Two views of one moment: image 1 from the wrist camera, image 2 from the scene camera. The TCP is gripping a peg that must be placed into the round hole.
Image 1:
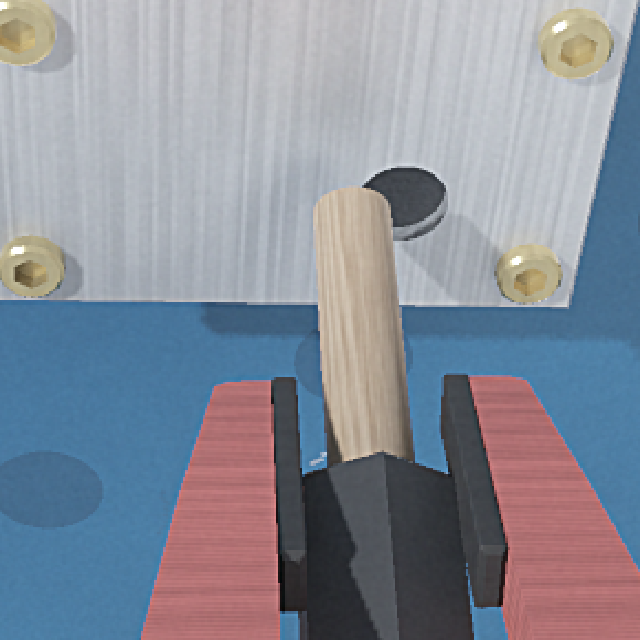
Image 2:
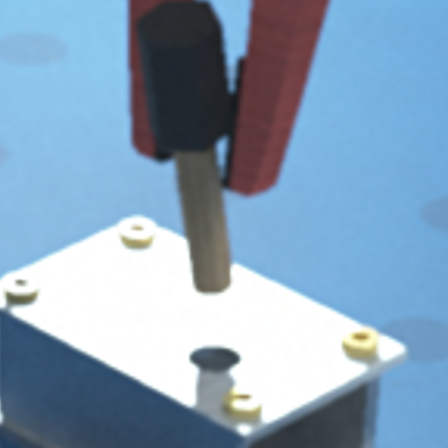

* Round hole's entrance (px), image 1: (402, 204)
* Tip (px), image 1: (351, 212)
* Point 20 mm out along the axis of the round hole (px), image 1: (426, 339)
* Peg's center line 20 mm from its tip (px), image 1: (365, 392)
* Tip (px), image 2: (212, 283)
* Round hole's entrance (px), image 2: (214, 357)
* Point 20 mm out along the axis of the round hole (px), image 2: (220, 247)
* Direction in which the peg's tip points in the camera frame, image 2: [0.16, 0.68, 0.72]
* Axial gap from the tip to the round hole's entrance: 9 mm
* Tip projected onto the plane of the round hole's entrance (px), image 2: (210, 331)
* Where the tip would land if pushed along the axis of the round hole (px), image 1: (344, 157)

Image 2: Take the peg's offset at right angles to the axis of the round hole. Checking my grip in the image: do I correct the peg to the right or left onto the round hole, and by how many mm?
Right, 1 mm

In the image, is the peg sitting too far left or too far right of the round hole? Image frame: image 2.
Left

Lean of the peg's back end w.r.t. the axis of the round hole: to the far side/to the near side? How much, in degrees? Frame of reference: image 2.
8° to the near side

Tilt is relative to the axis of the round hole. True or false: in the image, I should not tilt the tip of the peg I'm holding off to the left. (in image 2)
False

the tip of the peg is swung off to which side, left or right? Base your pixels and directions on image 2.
right

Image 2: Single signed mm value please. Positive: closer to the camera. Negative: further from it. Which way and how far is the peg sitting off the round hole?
-8

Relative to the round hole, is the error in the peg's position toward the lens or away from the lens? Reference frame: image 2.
Away from the lens
